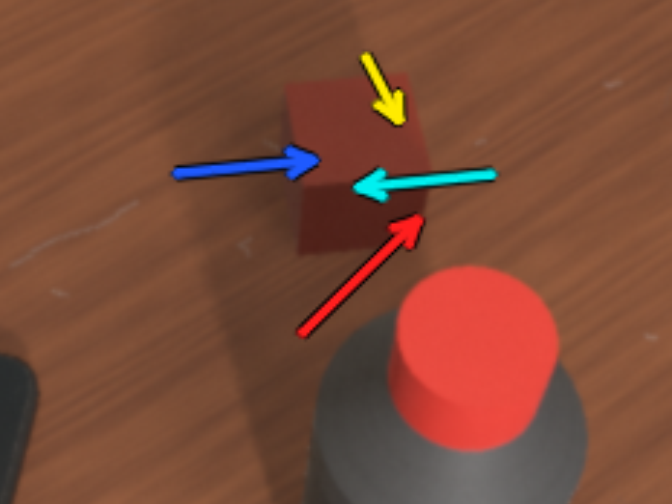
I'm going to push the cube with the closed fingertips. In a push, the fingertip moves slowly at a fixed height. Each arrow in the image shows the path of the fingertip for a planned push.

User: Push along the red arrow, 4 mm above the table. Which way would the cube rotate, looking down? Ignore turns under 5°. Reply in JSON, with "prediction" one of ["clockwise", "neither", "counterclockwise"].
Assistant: {"prediction": "counterclockwise"}
